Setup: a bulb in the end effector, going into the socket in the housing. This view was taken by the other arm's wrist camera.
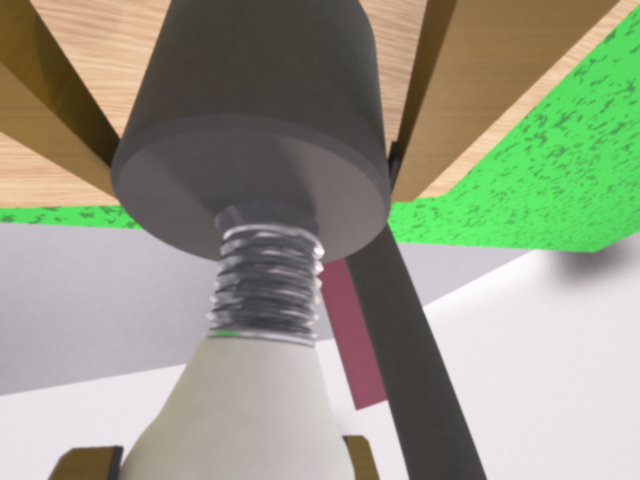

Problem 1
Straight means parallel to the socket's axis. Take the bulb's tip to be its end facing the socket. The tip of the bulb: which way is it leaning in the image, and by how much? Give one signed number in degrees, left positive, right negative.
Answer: -3°
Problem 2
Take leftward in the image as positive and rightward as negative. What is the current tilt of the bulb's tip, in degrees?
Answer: -3°
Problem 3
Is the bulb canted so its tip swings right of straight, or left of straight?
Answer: Right
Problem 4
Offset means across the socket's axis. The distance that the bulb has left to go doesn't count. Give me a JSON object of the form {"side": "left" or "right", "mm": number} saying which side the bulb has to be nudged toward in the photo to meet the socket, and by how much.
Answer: {"side": "left", "mm": 1.8}
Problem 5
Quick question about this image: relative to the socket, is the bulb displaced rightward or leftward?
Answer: It's displaced rightward.
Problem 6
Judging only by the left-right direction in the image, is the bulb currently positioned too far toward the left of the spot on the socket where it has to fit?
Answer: No
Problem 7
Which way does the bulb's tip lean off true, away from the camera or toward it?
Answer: Toward
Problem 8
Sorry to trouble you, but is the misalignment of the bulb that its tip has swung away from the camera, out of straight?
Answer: No
